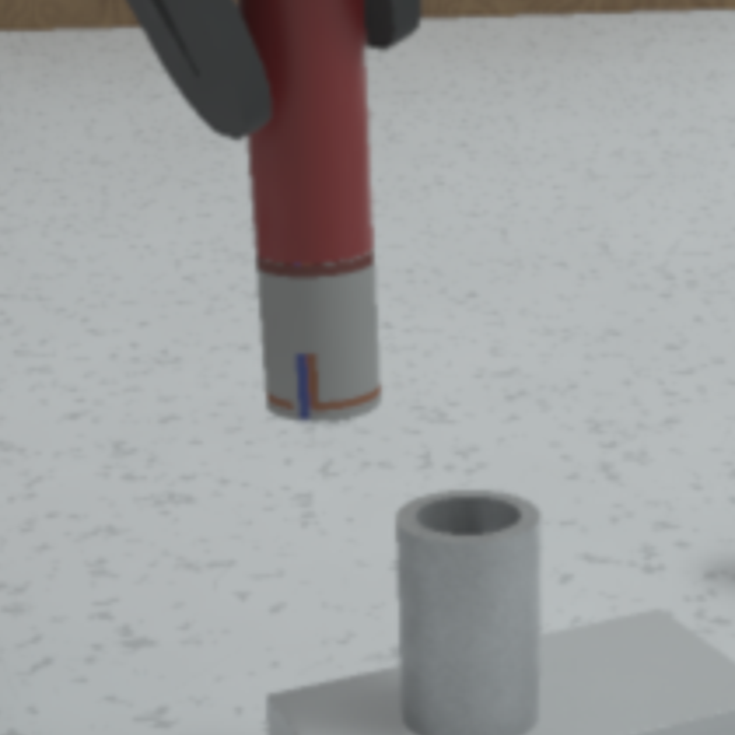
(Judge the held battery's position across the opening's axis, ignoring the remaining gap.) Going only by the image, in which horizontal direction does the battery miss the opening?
Leftward
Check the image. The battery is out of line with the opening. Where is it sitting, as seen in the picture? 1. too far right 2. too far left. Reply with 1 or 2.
2
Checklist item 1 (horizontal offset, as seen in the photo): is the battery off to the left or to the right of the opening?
Left
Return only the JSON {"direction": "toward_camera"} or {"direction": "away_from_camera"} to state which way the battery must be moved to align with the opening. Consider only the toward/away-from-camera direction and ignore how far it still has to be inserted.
{"direction": "away_from_camera"}
